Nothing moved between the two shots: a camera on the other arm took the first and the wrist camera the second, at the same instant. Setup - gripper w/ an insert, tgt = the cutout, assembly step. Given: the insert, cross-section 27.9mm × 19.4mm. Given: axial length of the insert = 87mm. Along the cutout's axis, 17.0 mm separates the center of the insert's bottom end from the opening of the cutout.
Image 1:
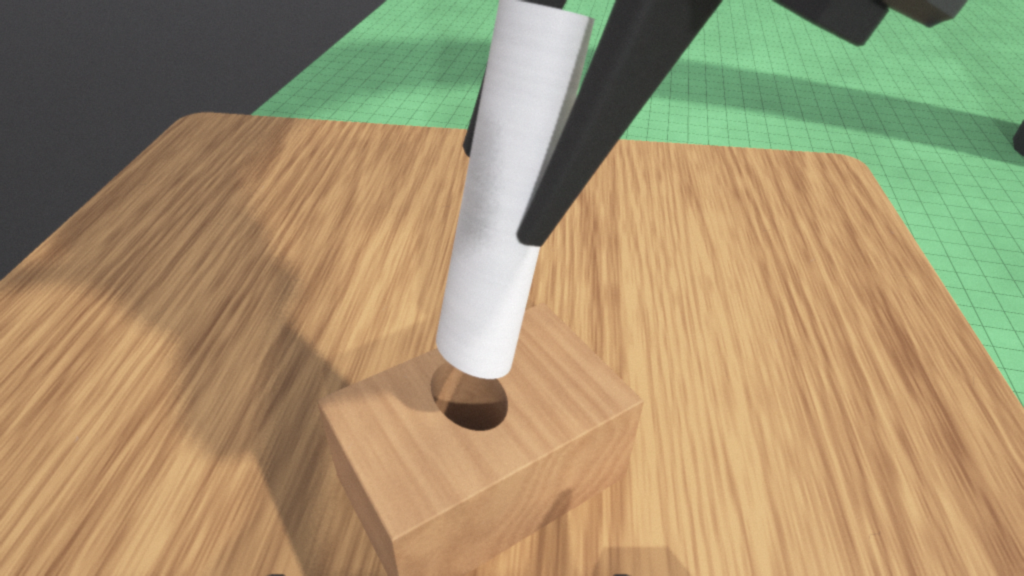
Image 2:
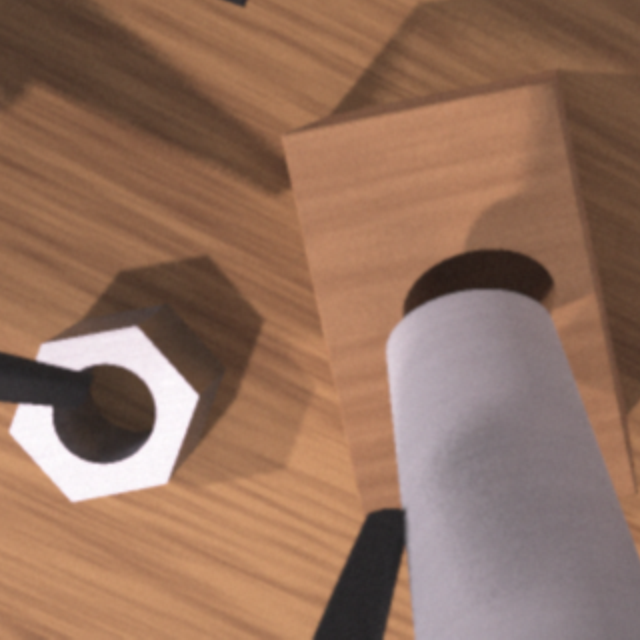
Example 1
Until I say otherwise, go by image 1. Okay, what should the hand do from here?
Tilt the insert's rear end 12° left and 17° closer to the camera, pivoting on its leading end. Turn it 11° counterclockwise, as seen from its rear end. Shift the insert 1.5 mm left and 0.7 mm closer to the camera. Then guide it straight in.
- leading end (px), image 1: (473, 350)
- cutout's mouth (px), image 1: (468, 393)
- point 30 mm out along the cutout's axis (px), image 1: (466, 317)
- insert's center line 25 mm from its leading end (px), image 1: (491, 265)
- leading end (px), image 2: (472, 341)
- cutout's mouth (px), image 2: (480, 303)
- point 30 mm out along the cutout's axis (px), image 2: (463, 356)
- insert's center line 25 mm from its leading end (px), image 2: (495, 439)
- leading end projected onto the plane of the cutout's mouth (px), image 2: (481, 312)
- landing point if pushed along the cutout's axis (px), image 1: (474, 391)
